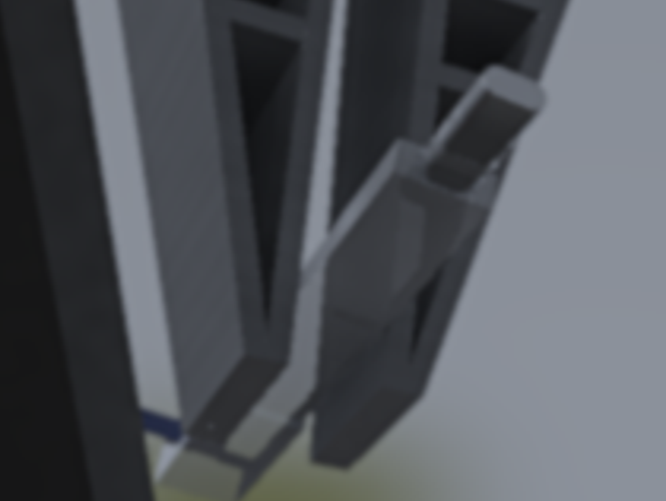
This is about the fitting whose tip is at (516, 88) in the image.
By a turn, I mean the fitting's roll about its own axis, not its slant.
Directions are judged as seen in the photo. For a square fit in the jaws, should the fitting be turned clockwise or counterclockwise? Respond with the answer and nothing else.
Counterclockwise
